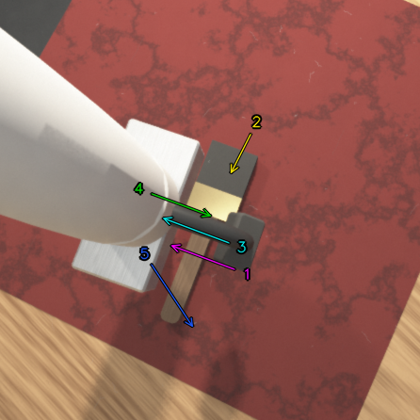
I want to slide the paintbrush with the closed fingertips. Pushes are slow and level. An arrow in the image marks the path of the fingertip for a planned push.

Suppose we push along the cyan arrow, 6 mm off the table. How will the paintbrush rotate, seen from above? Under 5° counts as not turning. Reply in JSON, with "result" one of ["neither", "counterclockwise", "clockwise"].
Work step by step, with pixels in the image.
The push goes from (229, 242) to (163, 218).
In the image, it goes mostly left.
The center of mass is at (209, 215).
The push's line passes below the center of mass.
Pushing left, below the center of mass, turns it clockwise.
Answer: {"result": "clockwise"}
